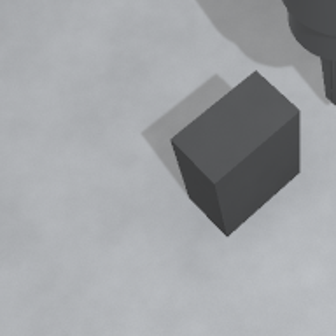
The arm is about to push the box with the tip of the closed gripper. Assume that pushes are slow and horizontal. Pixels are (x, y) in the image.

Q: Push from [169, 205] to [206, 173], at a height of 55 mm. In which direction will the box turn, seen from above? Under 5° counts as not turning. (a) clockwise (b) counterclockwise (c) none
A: c
